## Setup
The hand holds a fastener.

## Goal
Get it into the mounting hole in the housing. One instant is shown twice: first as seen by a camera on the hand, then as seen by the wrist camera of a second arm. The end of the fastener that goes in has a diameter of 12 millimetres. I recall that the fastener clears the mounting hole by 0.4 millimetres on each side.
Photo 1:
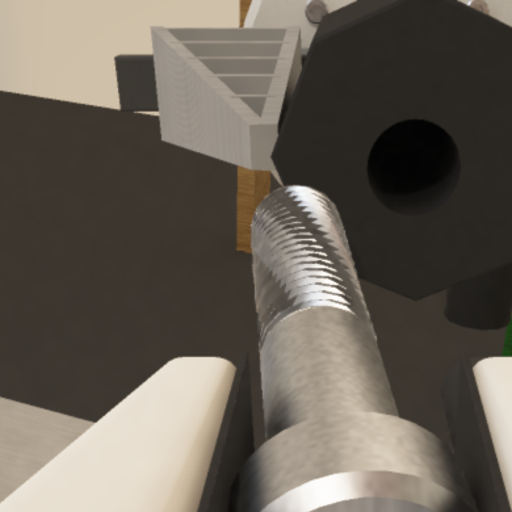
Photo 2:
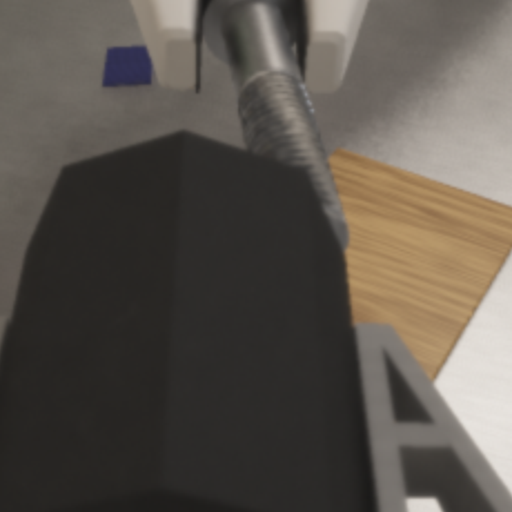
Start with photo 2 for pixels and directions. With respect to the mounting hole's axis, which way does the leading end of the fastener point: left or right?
Right
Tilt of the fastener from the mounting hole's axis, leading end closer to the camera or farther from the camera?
Closer
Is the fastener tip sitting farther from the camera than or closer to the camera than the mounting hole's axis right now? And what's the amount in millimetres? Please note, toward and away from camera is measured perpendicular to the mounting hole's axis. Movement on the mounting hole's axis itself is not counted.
Farther, 6.5 mm
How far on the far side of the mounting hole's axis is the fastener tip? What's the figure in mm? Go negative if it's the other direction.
6.5
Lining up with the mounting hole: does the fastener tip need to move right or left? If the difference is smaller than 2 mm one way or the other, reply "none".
Left
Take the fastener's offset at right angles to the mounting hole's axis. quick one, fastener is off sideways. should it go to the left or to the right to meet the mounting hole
to the left
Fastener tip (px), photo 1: (295, 228)
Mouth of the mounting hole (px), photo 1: (413, 168)
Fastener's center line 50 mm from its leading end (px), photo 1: (333, 432)
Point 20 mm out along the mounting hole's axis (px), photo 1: (423, 204)
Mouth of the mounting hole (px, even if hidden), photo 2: (193, 258)
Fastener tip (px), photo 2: (309, 243)
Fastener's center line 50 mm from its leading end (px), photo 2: (261, 58)
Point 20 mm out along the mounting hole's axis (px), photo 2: (198, 156)
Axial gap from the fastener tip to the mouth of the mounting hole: 8.7 mm
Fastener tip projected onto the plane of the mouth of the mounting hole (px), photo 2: (312, 291)
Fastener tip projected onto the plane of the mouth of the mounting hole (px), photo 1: (299, 211)
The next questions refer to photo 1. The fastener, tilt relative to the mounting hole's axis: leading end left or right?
Left
